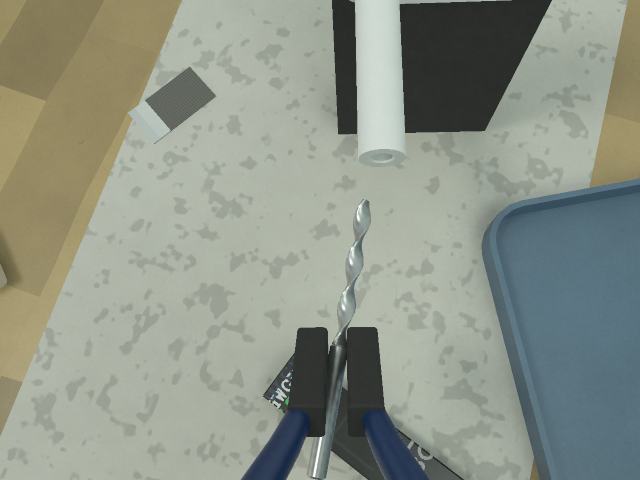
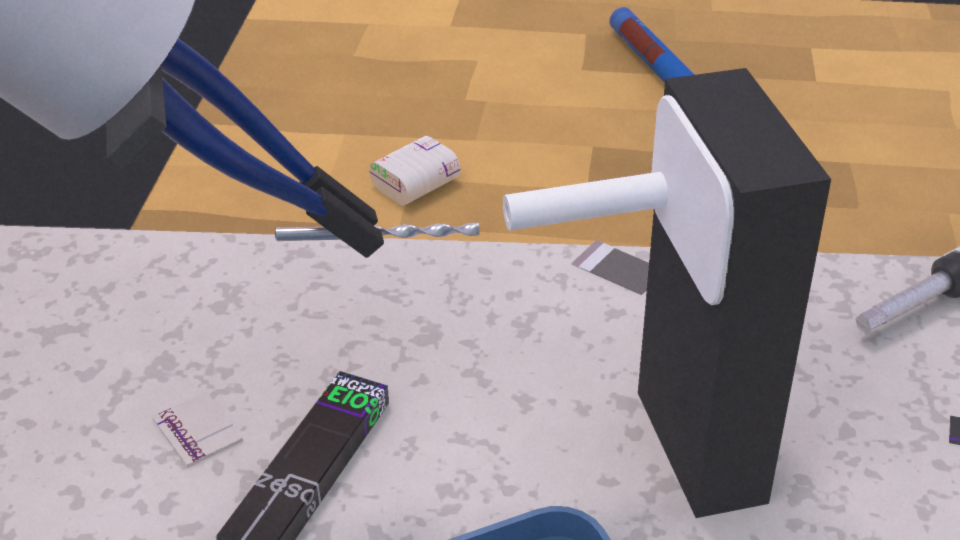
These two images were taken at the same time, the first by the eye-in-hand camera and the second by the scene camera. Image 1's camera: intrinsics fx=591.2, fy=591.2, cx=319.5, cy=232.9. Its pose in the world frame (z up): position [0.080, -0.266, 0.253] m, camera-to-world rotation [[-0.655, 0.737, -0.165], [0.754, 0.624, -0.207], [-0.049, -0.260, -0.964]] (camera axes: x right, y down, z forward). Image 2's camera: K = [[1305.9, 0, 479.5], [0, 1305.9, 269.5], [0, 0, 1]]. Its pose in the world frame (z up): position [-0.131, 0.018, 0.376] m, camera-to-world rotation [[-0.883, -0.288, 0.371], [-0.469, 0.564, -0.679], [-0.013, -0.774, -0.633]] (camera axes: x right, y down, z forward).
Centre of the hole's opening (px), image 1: (382, 158)
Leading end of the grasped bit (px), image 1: (365, 201)
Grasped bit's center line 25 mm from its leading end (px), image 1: (349, 293)
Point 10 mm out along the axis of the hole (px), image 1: (383, 195)
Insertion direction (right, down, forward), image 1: [0.00, -0.97, 0.26]
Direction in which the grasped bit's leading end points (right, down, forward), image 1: [0.19, -0.95, 0.26]
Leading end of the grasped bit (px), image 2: (479, 229)
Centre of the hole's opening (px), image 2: (507, 212)
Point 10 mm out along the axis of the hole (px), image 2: (478, 217)
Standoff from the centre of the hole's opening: 9 mm
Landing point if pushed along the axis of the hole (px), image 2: (504, 225)
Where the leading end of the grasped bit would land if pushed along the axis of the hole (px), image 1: (364, 170)
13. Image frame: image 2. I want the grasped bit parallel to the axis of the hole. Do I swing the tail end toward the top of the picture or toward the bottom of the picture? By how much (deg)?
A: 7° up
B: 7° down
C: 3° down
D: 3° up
B
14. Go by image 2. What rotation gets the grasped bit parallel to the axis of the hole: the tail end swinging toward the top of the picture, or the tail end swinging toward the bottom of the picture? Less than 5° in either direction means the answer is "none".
Down
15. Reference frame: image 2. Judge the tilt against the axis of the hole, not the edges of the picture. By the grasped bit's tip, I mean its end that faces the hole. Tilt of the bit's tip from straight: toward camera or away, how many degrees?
Toward, 8°
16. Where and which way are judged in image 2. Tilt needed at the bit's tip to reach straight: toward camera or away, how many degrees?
Away, 8°
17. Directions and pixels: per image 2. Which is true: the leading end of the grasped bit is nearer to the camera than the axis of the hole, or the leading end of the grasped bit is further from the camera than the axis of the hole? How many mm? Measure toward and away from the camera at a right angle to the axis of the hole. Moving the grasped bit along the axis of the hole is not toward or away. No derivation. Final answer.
9 mm further
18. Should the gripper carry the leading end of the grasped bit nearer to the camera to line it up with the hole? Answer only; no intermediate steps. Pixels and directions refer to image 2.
Yes
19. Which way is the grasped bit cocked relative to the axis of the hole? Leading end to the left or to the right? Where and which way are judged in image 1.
Right
